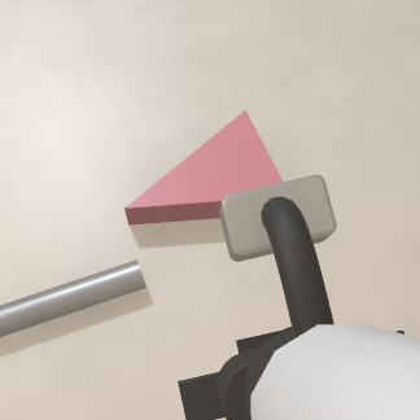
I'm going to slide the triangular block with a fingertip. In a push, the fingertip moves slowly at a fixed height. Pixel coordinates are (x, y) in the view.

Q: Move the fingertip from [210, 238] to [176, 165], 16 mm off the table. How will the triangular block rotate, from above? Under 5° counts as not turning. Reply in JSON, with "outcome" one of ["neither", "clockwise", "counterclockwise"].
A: {"outcome": "clockwise"}
